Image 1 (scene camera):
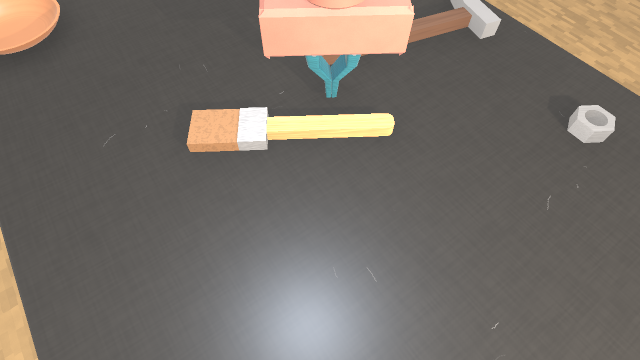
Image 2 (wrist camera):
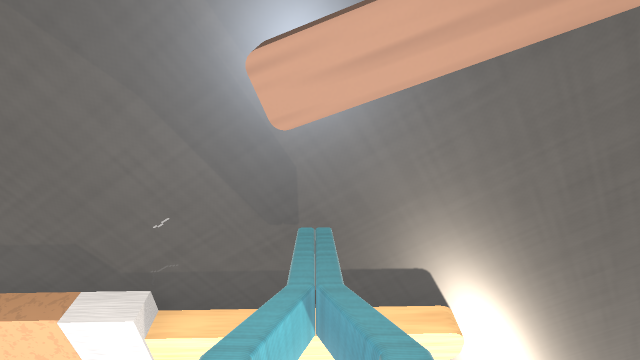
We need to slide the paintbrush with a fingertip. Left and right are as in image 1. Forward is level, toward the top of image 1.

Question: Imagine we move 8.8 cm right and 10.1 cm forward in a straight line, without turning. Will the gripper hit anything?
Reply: Yes
